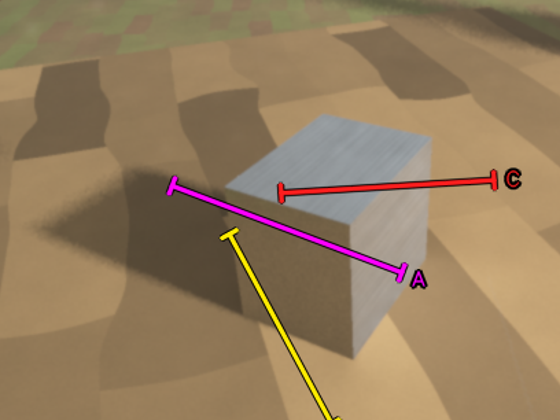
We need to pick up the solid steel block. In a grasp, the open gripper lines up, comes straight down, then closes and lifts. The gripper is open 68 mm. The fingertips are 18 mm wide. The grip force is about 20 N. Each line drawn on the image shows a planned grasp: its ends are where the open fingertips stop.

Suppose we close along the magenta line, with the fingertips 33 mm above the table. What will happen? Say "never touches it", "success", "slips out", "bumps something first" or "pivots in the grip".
success
